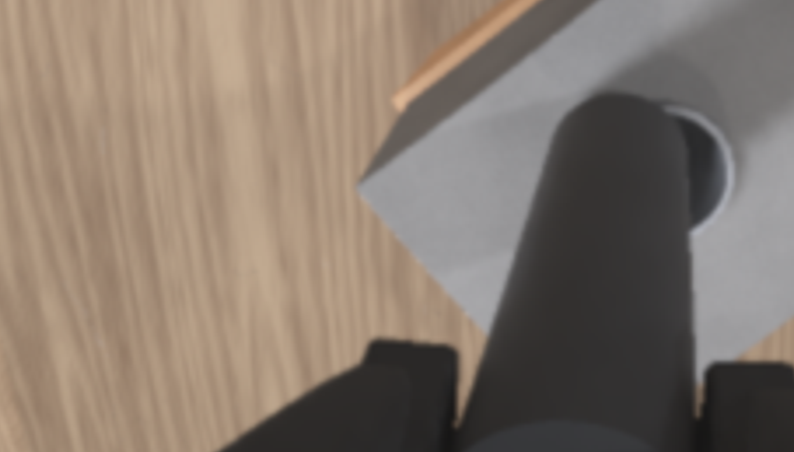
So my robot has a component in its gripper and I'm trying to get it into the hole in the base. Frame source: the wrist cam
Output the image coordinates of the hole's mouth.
(659, 176)
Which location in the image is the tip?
(617, 158)
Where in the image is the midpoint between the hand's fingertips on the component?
(576, 431)
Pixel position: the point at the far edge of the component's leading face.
(620, 221)
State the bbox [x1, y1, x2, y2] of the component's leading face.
[548, 92, 687, 221]
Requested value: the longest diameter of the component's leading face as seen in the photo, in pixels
139 px
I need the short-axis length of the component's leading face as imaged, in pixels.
128 px
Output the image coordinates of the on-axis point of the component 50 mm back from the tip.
(604, 256)
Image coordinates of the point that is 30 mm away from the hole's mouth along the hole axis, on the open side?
(664, 232)
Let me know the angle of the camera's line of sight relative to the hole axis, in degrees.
19 deg
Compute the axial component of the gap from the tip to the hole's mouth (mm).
4.3 mm
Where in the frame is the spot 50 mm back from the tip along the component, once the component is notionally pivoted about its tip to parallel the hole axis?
(617, 258)
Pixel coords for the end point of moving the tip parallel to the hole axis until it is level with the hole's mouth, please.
(617, 151)
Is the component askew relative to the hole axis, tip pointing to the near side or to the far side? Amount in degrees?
0 deg
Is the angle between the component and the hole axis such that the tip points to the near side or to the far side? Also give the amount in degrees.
0 deg
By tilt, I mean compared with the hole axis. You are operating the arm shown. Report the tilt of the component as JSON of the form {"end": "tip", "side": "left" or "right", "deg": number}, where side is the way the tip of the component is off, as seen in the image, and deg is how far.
{"end": "tip", "side": "right", "deg": 2}
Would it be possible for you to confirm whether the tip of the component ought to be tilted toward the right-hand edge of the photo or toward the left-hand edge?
It ought to be tilted toward the left-hand edge.
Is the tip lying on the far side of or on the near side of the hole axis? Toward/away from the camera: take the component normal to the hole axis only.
near side
